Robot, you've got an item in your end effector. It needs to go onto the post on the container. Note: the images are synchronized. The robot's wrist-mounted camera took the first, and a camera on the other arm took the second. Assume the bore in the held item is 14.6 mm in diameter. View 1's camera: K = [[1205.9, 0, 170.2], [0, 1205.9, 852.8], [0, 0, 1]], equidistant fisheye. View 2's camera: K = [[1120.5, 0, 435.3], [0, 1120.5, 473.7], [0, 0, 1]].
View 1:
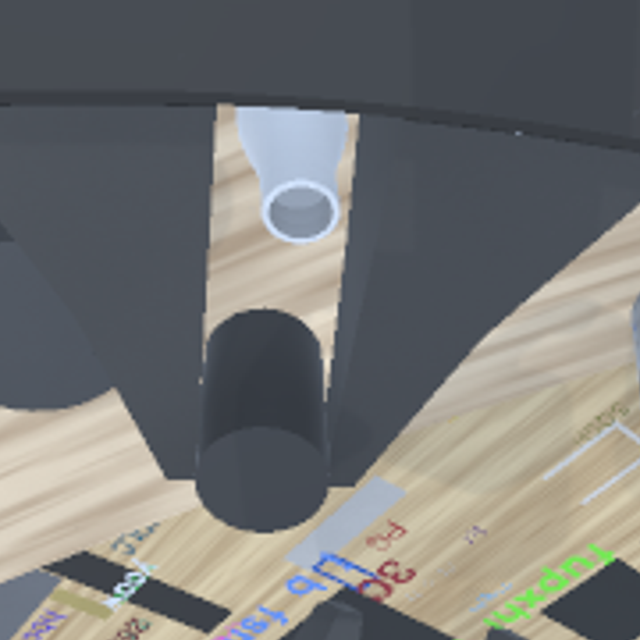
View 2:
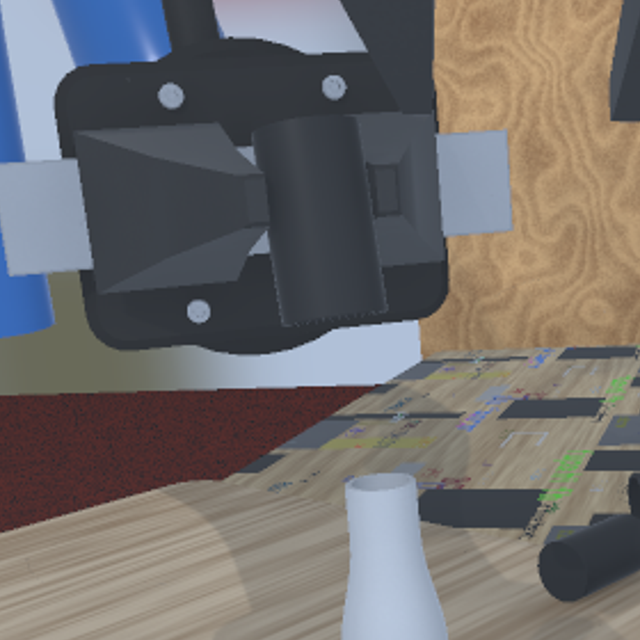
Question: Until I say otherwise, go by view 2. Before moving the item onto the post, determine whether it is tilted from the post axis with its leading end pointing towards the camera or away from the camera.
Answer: Towards

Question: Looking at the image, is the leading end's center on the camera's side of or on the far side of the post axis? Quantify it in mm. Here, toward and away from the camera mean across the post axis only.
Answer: 7.8 mm to the camera's side

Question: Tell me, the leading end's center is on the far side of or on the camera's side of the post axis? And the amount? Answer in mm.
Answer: 7.8 mm to the camera's side

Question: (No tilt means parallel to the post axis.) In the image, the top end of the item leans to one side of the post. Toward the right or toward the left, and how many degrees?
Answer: Toward the left, 3°

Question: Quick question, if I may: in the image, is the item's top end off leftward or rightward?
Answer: It is off 3° leftward.

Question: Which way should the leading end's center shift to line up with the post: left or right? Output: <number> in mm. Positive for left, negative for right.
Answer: -4.9

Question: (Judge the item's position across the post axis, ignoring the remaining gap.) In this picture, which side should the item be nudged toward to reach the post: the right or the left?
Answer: It should be nudged toward the right.
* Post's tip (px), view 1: (301, 213)
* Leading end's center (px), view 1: (263, 357)
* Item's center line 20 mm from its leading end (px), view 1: (262, 434)
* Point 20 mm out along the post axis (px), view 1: (307, 284)
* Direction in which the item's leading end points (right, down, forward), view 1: [0.06, -0.82, 0.57]
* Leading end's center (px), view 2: (335, 318)
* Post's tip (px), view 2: (380, 481)
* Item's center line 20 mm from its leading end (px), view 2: (315, 194)
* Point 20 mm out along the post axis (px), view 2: (369, 369)
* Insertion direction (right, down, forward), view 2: [0.08, 0.97, 0.25]
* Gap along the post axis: 30.0 mm
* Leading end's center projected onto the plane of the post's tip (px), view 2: (352, 496)
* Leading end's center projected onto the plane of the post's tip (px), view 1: (258, 244)

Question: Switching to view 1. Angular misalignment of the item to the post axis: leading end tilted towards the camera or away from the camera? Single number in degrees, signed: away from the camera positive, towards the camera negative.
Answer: +8

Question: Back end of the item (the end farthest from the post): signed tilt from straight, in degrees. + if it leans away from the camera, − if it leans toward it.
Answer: -8°
